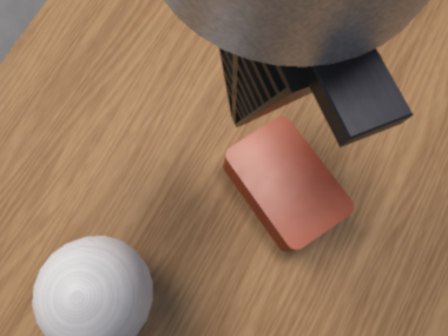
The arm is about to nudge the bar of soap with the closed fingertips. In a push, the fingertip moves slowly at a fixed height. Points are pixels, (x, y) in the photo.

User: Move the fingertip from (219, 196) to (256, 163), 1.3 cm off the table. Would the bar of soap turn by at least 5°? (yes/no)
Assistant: yes
